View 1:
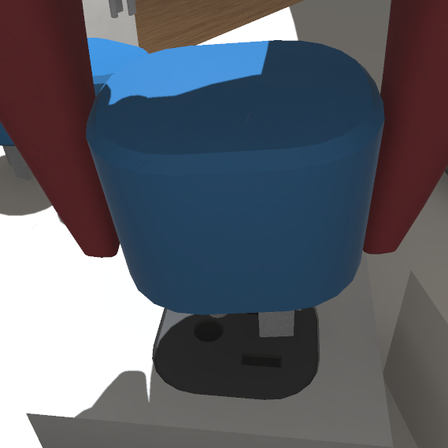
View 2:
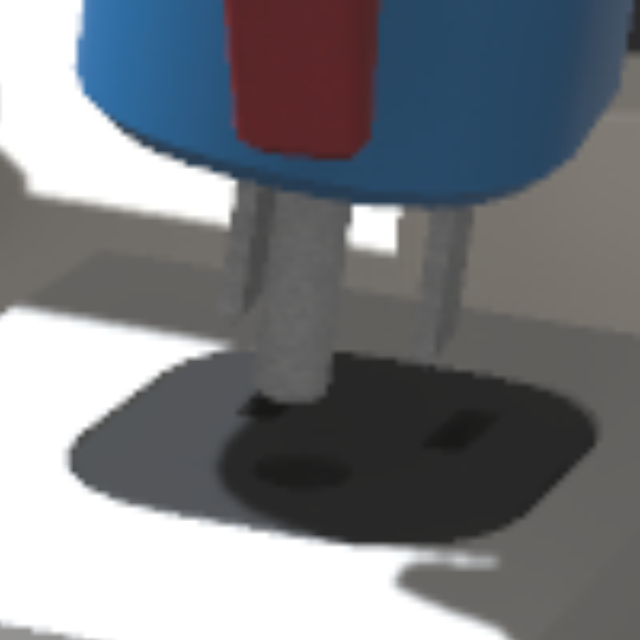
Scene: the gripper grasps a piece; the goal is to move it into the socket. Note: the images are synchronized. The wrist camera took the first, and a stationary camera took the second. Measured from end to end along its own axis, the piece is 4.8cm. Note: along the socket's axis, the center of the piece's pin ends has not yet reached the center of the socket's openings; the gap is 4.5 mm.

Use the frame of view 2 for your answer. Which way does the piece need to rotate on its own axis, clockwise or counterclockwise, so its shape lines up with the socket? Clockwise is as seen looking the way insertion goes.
clockwise
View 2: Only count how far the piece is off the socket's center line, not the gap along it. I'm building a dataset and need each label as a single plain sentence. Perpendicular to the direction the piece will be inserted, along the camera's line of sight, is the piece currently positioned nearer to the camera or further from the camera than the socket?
It is positioned further from the camera.
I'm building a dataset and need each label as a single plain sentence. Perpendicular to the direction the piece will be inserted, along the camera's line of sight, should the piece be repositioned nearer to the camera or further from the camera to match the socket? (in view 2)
It should be repositioned nearer to the camera.
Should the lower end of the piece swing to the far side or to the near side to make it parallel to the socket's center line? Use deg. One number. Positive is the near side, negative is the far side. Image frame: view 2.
4
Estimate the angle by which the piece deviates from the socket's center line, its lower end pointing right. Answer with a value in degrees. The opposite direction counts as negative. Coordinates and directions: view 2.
-6
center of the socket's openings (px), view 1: (237, 332)
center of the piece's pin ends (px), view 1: (248, 308)
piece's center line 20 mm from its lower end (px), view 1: (243, 237)
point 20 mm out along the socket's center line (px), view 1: (236, 256)
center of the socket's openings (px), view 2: (337, 439)
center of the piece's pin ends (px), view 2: (314, 356)
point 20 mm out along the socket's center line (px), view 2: (348, 134)
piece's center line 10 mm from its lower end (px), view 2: (335, 210)
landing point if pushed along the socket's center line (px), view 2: (312, 424)
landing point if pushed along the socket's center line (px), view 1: (248, 323)
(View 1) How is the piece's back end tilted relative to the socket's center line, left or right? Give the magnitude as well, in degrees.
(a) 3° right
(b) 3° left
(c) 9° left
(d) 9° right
b
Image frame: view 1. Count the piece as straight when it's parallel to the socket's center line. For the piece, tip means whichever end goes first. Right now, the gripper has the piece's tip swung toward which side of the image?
Right
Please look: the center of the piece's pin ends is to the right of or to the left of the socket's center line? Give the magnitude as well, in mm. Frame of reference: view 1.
2.1 mm right
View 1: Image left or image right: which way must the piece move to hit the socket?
Image left
